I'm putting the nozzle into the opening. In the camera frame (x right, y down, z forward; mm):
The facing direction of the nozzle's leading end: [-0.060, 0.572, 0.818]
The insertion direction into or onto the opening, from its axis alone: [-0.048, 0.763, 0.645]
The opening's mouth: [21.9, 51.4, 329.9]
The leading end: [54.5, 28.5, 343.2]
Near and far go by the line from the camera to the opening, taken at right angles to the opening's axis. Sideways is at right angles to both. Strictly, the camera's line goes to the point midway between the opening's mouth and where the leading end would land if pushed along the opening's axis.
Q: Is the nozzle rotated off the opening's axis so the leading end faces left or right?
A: left

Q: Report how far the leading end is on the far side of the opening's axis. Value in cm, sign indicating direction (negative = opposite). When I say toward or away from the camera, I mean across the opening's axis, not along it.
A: +3.1

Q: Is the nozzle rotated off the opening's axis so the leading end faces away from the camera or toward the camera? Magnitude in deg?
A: 14° away

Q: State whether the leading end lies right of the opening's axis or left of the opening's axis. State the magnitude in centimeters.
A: 2.6 cm right
